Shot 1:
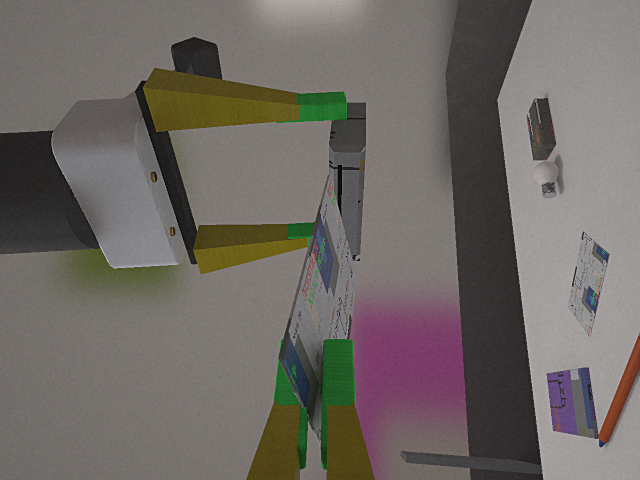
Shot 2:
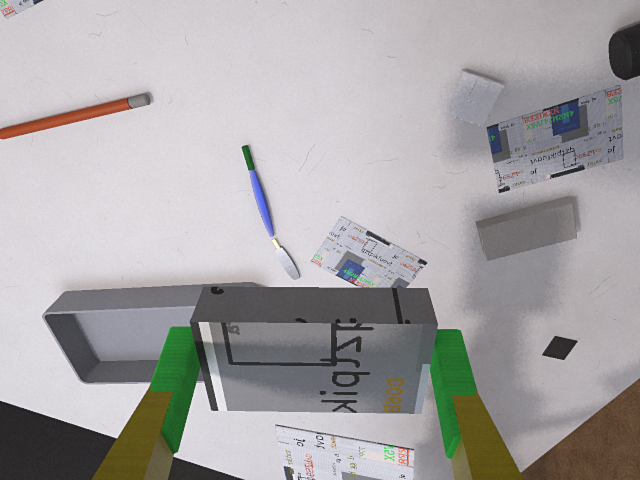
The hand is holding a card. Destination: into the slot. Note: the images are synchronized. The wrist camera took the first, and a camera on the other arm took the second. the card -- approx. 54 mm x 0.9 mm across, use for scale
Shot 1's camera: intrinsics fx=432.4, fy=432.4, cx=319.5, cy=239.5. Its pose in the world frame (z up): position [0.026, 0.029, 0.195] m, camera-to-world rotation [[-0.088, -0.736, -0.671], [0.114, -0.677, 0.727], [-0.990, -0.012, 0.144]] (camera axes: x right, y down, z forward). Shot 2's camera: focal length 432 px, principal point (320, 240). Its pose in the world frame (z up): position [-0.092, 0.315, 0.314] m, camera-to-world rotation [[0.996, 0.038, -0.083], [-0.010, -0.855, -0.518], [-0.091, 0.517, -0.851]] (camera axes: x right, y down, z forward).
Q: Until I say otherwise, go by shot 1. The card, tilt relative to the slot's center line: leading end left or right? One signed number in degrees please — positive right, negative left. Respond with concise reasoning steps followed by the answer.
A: Leading end at (343, 230)
50 mm back along its center line: (327, 320)
If it were straight, that would be at (337, 328)
The difference has a component of 10.8 px left
At about 2.98 px/mm, that's 10.8 / 2.98 = 3.6 mm
Its back end leans asin(3.6 / 50) = 4° that way, so its leading end points right
=> 4
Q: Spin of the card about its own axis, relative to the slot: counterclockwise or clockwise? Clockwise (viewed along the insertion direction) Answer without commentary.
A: Counterclockwise
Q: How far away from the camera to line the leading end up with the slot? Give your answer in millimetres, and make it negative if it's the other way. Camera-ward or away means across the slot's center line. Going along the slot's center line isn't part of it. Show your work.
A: Shot 1: leading end at (343, 230), slot at (339, 214)
Shot 2: leading end at (341, 436), slot at (312, 404)
Let g be the gap along the axis, d the offset away from shot 1's camera, and s the offset to the right in shot 1
s ≈ 2.4 mm
In shot 1 it looks 6.7 mm out along the axis: 0.63 g + 0.77 d - 0.01 s = 6.7
In shot 2 it looks 10.5 mm across the axis (right is positive): -1.0 d + 0.03 s = 10.5
Solving: g = 23.4 mm, d = -10.4 mm
=> 10.4
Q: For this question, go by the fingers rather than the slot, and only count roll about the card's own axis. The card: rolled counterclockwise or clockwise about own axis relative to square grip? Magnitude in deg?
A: Counterclockwise, 13°
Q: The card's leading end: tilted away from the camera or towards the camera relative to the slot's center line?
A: Away
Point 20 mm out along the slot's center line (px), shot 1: (337, 242)
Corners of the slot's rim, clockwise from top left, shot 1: (337, 165), (342, 165), (341, 254), (337, 254)
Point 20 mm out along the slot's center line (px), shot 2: (314, 438)
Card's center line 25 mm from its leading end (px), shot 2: (345, 476)
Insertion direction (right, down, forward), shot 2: [-0.01, -0.84, -0.55]
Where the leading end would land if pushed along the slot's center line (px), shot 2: (342, 397)
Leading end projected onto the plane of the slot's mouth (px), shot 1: (345, 196)
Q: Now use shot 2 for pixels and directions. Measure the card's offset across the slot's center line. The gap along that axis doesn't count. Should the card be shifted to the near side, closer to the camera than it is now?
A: Yes
